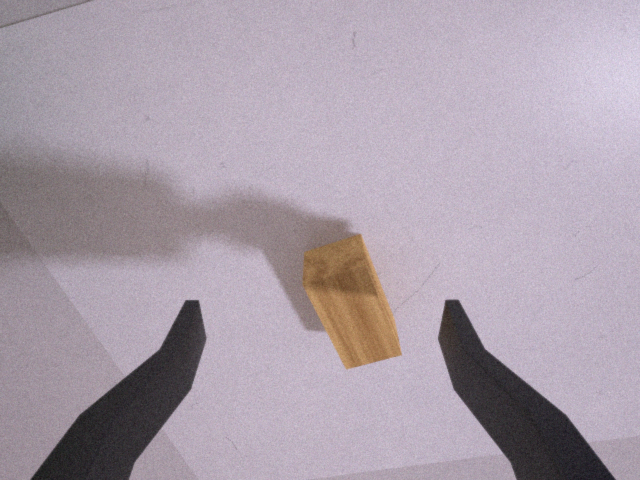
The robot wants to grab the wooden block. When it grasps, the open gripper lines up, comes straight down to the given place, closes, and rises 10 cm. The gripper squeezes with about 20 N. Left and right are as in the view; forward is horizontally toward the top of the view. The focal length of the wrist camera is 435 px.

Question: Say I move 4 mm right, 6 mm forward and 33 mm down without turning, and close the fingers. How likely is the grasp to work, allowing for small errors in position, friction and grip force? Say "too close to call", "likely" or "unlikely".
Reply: likely

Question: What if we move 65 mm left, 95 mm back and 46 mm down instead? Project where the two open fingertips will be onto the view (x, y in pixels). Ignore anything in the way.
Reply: (132, 388) and (284, 388)

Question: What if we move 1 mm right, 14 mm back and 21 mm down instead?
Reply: (220, 311) and (427, 311)

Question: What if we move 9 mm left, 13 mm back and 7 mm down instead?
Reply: (189, 333) and (409, 333)

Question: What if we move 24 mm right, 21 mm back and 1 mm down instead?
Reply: (272, 357) and (494, 357)
